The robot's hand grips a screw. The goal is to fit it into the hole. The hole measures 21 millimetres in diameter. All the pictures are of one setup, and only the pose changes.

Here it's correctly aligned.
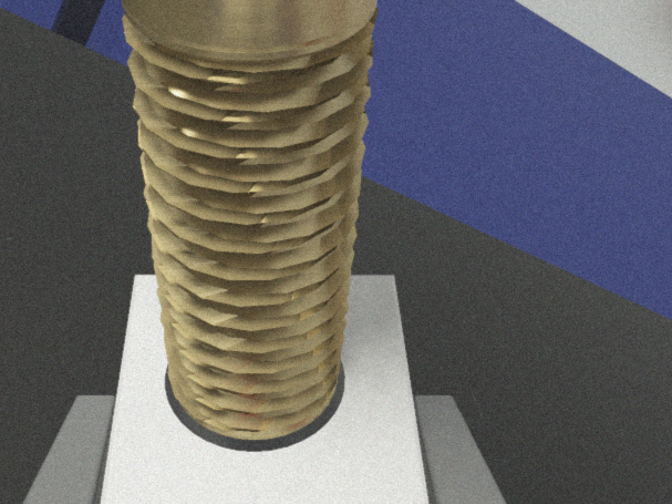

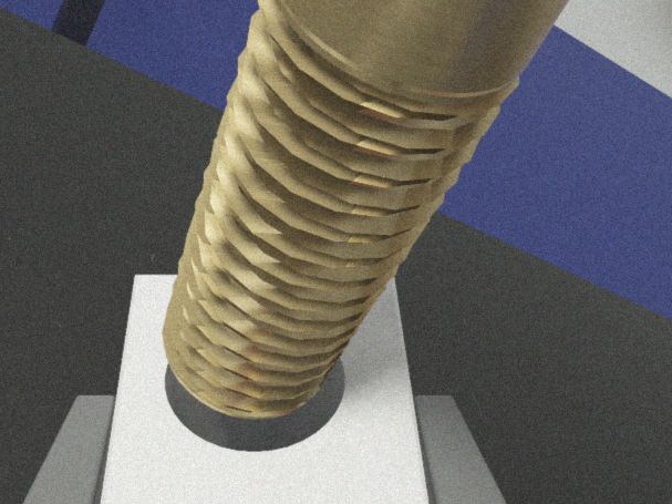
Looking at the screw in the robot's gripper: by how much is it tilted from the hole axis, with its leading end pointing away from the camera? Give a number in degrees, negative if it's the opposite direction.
+8
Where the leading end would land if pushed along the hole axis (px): (245, 367)
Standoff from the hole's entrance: 0.37 cm

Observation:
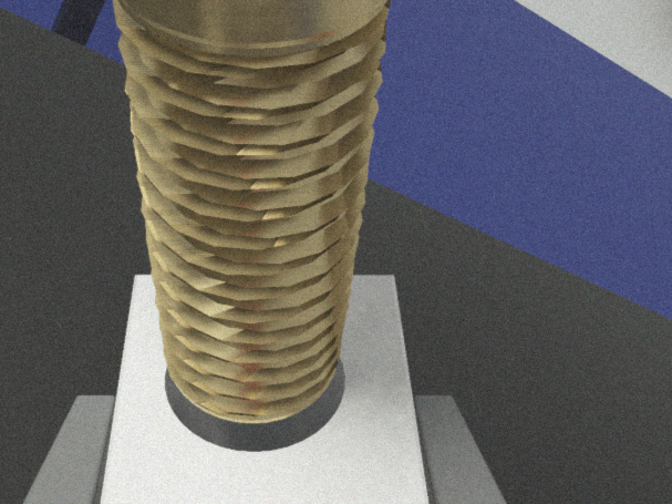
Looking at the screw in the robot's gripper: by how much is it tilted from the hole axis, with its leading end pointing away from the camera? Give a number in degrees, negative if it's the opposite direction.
+6
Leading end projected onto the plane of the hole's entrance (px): (253, 376)
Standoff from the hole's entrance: 0.44 cm

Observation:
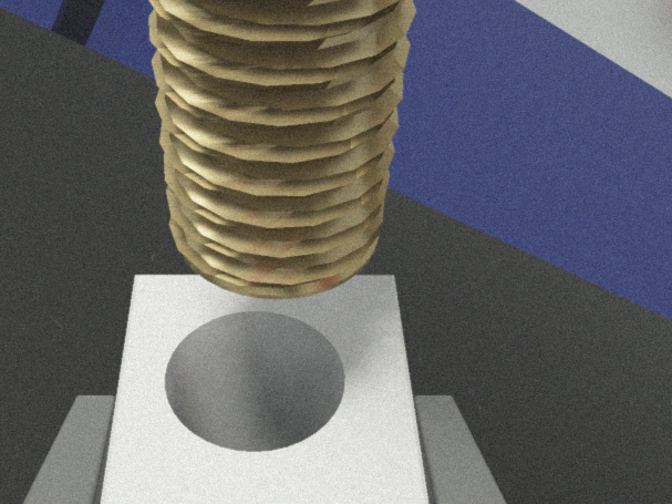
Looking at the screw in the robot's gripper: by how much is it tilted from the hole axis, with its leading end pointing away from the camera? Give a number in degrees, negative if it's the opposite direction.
+1
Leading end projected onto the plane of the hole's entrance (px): (274, 385)
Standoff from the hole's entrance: 2.36 cm
